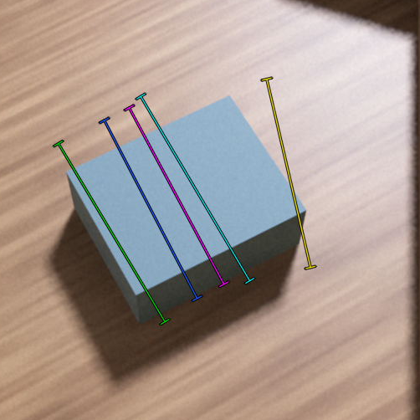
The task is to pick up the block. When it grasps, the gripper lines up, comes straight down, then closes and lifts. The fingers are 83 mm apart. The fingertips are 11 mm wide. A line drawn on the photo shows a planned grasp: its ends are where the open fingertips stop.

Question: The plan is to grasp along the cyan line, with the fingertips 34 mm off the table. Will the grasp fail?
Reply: Yes.
